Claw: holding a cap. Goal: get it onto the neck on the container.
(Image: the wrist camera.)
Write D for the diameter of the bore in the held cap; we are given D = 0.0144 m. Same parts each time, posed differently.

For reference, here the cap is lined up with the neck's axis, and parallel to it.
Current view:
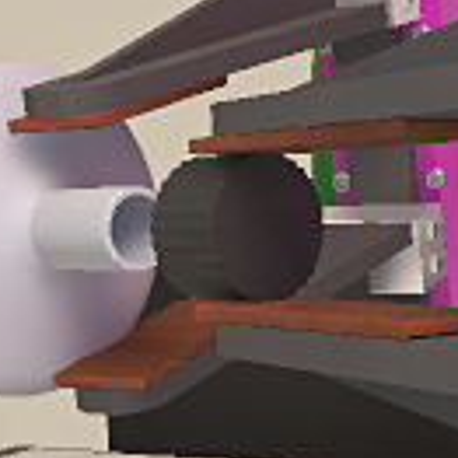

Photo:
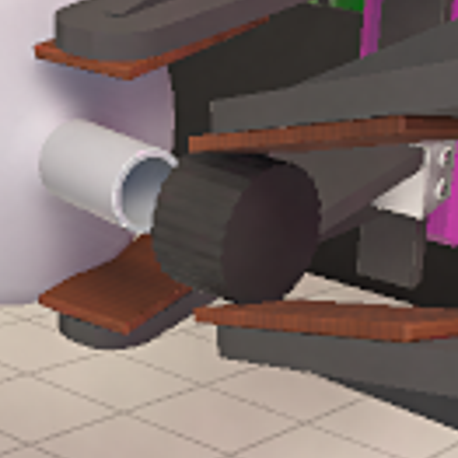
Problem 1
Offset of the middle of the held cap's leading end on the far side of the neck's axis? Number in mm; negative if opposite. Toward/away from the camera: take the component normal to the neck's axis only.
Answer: 0

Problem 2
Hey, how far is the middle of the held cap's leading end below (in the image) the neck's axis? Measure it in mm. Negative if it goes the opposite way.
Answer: 0

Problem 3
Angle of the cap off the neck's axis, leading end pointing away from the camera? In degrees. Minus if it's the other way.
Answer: -6
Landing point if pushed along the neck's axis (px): (152, 191)

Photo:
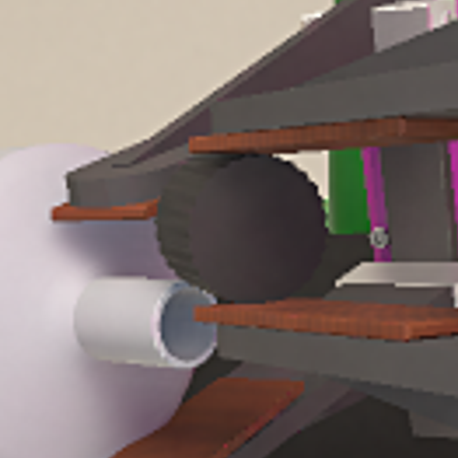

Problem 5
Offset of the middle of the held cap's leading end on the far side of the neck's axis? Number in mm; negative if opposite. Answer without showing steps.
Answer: 1

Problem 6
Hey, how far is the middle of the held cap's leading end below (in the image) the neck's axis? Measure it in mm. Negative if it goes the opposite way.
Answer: -15

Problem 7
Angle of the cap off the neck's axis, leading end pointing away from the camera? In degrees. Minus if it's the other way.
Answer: 18
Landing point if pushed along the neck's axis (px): (198, 221)

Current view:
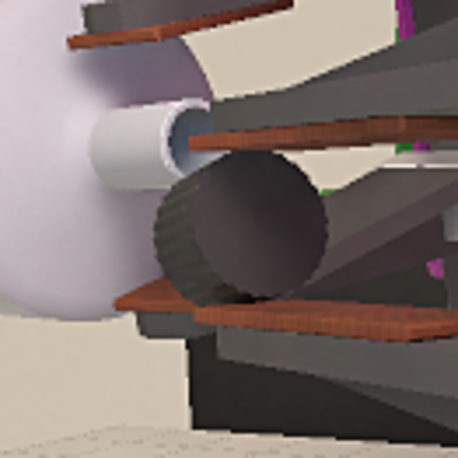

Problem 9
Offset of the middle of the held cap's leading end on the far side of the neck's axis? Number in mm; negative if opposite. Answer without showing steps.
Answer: -2

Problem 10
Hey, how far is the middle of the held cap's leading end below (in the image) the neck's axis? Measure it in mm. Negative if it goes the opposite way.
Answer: 14

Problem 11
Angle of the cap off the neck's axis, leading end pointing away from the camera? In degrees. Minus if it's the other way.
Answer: 10
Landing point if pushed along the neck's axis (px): (192, 240)

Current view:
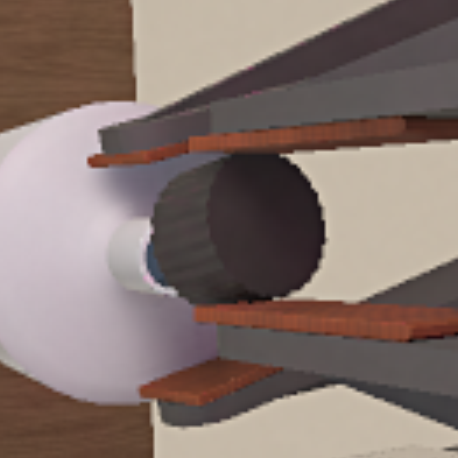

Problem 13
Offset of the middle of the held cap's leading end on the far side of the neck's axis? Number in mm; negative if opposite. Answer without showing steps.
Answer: -4

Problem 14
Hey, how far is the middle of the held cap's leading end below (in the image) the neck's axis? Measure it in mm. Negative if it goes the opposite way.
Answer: -3

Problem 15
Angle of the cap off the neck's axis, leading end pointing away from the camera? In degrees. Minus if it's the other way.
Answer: -17
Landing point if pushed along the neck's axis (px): (153, 237)

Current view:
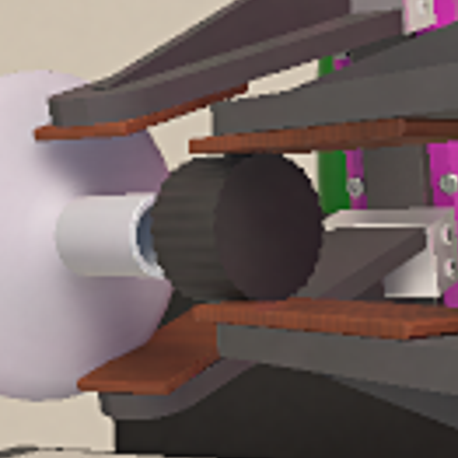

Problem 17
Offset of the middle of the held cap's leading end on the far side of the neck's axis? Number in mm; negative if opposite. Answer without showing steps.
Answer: -4

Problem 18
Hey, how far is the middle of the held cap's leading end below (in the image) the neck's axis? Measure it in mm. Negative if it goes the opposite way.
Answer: -1

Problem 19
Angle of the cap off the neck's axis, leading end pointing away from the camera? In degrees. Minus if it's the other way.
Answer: 0
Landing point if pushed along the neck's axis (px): (142, 229)

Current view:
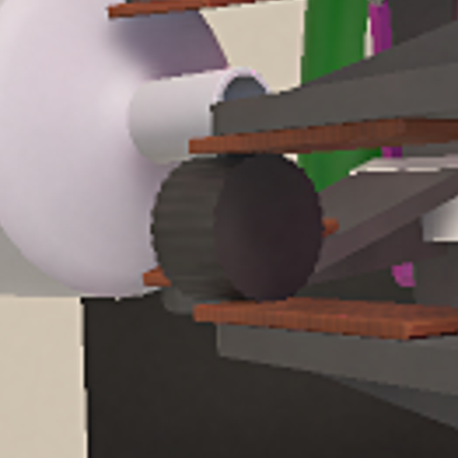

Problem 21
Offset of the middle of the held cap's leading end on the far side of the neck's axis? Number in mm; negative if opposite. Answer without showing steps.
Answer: -10

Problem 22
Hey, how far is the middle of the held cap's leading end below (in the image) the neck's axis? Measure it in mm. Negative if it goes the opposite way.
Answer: 16

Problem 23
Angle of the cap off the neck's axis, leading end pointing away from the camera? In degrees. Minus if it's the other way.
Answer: 2
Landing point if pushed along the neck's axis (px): (204, 228)

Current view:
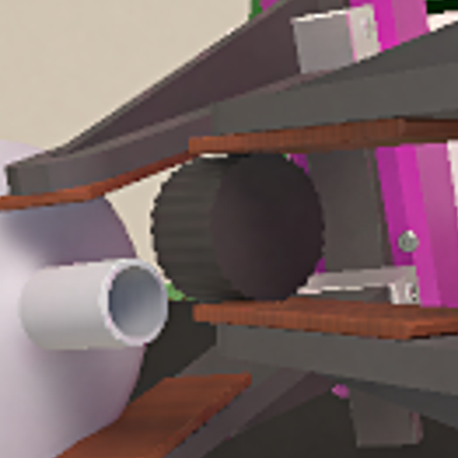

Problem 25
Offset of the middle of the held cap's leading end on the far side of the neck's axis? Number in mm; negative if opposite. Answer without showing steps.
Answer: 5

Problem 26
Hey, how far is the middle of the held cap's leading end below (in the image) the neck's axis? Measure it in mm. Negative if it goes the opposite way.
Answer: -9

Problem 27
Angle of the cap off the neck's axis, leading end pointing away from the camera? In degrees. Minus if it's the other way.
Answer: 6
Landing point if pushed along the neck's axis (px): (154, 237)
